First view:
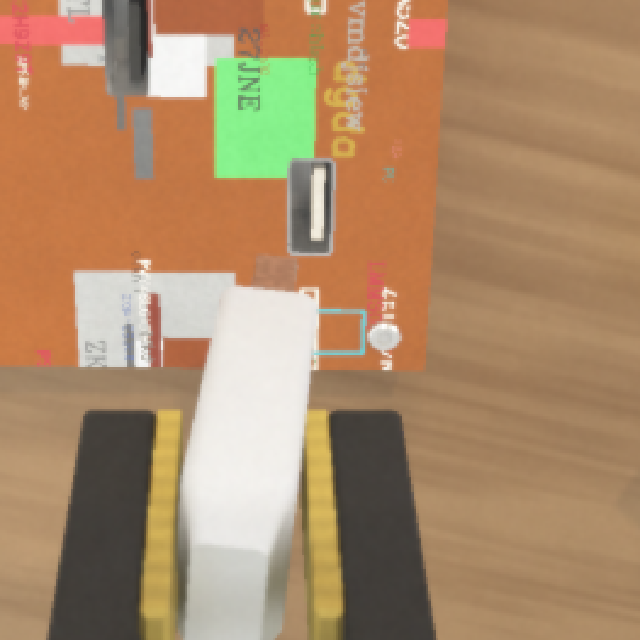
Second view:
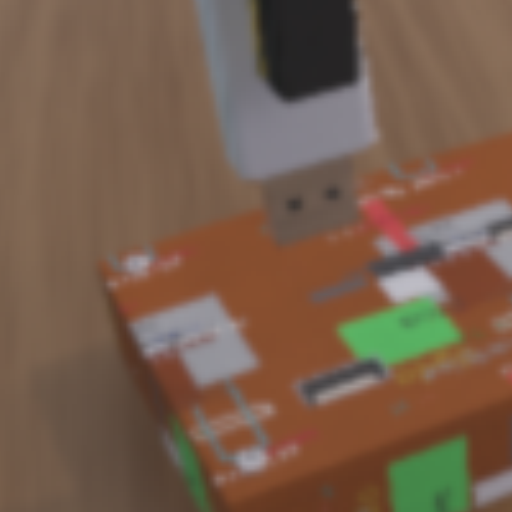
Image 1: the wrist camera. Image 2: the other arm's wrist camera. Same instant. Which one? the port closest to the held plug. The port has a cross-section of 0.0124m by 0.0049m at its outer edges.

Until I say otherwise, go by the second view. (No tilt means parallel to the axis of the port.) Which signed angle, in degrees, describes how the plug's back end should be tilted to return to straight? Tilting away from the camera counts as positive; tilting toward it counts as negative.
-4°

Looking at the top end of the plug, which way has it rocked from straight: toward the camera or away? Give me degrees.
Away from the camera, 4°

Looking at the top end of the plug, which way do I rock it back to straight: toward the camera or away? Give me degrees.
Toward the camera, 4°

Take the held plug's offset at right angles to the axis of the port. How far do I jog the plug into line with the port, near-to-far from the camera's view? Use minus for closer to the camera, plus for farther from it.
-4.3 mm

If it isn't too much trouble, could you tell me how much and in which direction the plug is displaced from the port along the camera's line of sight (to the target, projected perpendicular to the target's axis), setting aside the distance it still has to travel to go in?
4.3 mm away from the camera

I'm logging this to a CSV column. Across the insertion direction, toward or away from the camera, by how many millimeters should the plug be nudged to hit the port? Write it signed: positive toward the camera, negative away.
4.3

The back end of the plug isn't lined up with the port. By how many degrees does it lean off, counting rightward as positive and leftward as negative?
-3°

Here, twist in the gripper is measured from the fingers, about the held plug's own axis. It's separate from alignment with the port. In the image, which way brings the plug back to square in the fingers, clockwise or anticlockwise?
anticlockwise

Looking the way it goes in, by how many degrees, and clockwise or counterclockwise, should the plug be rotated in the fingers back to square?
It should be rotated 4° counterclockwise back to square.

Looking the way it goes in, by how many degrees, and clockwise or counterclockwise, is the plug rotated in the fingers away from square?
It's rotated 4° clockwise away from square.

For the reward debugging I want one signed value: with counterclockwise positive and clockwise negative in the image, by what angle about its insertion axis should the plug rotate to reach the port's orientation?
4°

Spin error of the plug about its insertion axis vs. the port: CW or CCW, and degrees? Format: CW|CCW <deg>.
CW 4

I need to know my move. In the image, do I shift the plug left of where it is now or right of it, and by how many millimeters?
Right of it, 1.4 mm

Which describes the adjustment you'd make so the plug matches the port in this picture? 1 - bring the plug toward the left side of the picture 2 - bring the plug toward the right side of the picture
2

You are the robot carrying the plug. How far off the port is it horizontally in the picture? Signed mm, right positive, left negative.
-1.4 mm
